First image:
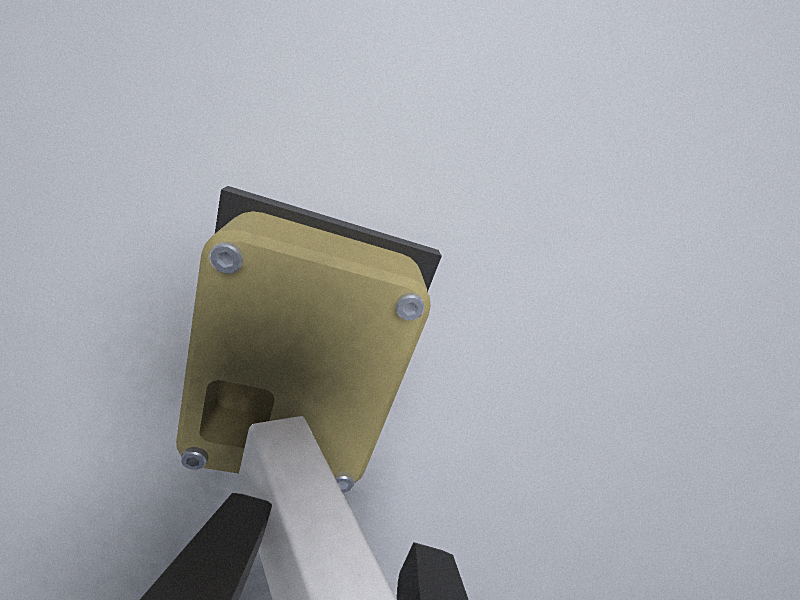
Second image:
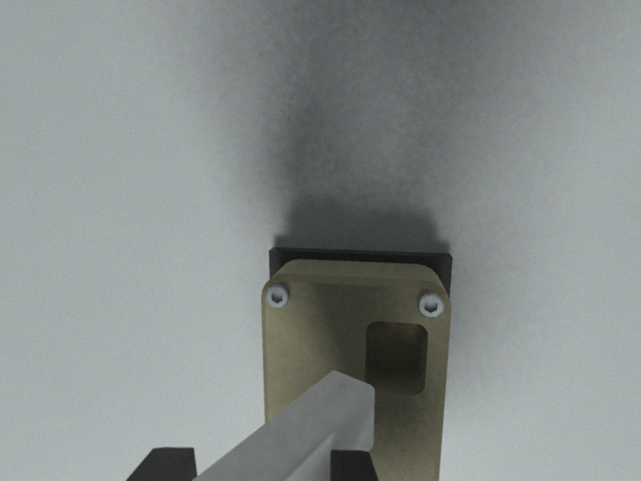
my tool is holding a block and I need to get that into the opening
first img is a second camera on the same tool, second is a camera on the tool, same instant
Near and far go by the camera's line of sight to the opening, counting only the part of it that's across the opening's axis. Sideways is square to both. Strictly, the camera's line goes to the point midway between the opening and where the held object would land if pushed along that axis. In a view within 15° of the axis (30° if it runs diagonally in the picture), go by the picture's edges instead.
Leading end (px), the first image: (271, 447)
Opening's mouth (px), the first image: (236, 416)
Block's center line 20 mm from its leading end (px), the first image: (304, 532)
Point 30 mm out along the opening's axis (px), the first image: (185, 538)
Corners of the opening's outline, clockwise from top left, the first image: (208, 377), (276, 391), (261, 451), (198, 440)
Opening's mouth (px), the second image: (395, 358)
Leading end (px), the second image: (352, 407)
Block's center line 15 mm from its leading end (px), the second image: (311, 447)
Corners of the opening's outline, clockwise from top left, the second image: (366, 320), (428, 324), (424, 396), (364, 390)
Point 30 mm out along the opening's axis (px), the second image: (401, 443)
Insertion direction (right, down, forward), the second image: [0.16, -0.19, 0.97]
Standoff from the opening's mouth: 13.0 mm
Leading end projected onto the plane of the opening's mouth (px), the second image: (356, 376)
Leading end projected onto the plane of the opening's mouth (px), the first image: (282, 405)
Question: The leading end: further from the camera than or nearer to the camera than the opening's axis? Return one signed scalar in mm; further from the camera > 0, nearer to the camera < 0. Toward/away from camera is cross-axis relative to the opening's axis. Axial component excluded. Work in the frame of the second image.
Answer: 6.0
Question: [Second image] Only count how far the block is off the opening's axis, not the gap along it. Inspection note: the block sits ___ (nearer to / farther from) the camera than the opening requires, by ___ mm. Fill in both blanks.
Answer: Farther from, 6.0 mm
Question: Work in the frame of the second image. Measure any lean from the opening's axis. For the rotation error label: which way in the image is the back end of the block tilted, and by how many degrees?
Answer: Left, 28°
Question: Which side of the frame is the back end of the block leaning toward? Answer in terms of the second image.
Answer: Left
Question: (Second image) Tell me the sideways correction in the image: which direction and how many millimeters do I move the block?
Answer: Right, 9.9 mm
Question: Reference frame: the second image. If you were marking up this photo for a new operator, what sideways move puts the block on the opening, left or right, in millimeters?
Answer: Right, 9.9 mm
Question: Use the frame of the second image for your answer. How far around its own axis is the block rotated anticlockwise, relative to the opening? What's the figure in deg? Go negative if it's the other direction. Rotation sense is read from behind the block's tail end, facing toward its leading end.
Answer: 0
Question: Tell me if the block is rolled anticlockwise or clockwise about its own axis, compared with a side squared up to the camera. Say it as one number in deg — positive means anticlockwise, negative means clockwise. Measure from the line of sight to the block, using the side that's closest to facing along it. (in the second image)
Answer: 35
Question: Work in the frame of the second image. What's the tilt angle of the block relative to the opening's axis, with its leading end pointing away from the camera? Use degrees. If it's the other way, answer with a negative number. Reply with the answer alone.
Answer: -2
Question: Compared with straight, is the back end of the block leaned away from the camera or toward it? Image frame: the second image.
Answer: Away from the camera
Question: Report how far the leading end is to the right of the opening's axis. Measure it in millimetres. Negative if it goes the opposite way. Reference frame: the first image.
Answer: 9.3
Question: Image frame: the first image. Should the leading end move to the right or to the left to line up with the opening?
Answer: Left
